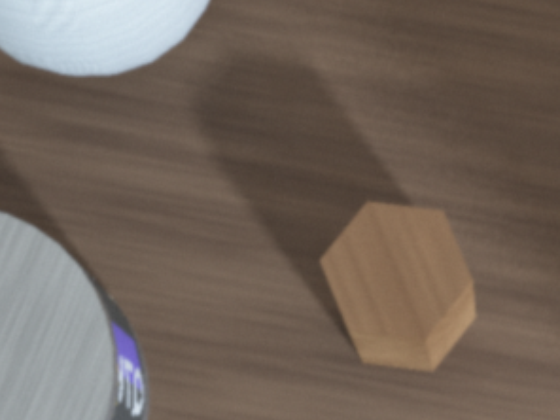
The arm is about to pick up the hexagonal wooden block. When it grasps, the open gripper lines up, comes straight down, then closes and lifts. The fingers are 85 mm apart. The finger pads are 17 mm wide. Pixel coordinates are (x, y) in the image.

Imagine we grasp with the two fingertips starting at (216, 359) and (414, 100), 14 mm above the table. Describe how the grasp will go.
The fingers miss it, and close on air.
